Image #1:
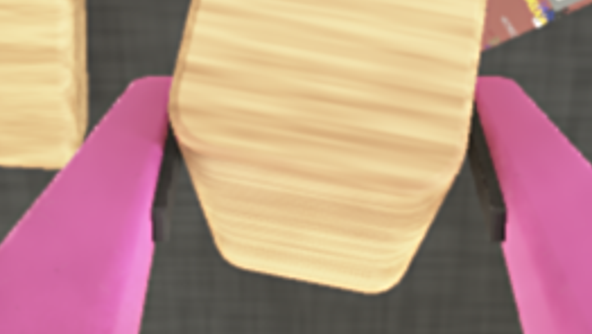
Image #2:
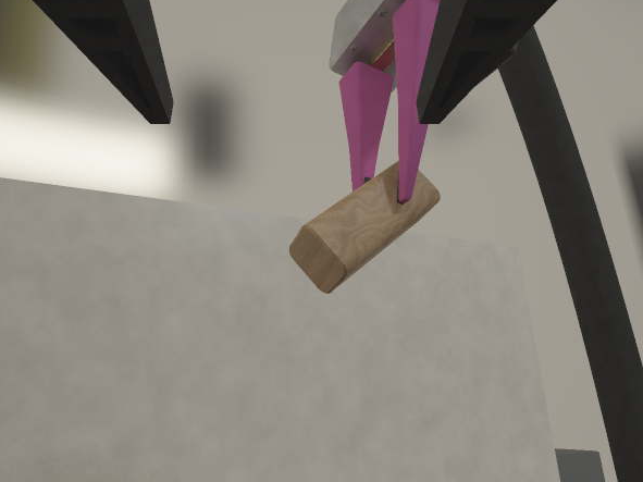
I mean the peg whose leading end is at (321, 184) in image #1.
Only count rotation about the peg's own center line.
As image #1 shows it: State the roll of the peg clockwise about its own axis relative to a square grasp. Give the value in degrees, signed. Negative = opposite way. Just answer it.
11

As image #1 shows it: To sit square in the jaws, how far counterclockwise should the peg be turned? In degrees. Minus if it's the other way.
11

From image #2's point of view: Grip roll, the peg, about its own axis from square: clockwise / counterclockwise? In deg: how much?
11 degrees counterclockwise

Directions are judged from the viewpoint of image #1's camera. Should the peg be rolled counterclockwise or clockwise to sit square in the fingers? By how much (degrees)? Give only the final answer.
11 degrees counterclockwise

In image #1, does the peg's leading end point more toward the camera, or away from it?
away
